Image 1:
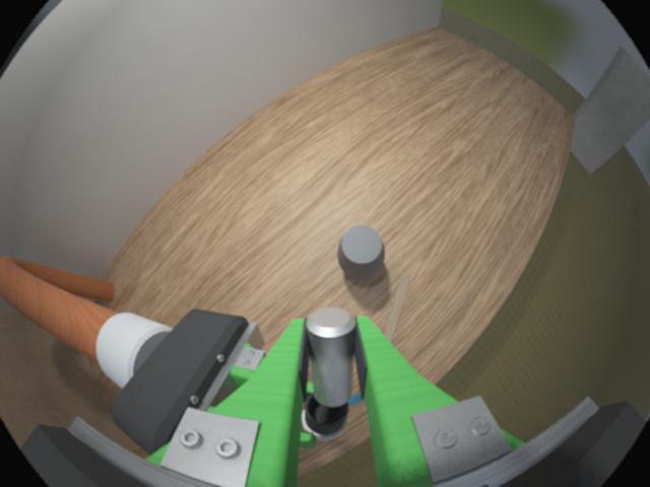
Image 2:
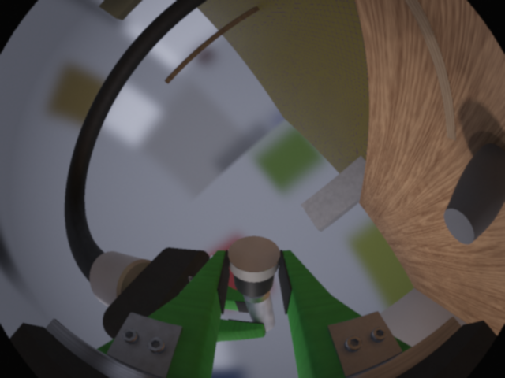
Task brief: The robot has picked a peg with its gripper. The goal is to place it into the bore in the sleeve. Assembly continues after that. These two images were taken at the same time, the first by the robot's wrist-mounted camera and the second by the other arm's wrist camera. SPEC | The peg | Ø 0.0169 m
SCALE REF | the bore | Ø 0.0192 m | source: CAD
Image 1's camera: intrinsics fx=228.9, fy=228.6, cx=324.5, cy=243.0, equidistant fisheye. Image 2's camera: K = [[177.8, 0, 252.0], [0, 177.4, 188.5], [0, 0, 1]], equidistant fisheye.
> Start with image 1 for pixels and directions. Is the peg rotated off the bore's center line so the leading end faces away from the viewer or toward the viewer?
Toward
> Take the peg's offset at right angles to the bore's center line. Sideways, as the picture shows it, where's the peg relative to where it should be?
Too far right
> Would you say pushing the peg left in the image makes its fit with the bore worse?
No
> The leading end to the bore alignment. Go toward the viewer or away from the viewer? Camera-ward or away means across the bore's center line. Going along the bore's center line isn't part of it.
Toward
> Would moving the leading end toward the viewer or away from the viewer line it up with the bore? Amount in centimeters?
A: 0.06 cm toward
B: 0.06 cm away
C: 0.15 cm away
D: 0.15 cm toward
D
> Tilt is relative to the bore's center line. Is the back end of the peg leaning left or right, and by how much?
Left, 7°
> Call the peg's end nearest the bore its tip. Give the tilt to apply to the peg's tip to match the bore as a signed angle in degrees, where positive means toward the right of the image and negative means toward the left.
-7°
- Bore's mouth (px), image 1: [326, 406]
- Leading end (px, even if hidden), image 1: [332, 394]
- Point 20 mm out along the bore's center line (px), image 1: [330, 389]
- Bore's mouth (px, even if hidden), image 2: [253, 281]
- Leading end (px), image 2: [256, 290]
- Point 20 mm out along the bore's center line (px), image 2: [253, 298]
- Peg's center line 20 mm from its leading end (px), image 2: [260, 308]
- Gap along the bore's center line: 1.26 cm
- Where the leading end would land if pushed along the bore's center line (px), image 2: [256, 279]
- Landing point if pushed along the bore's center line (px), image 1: [330, 404]
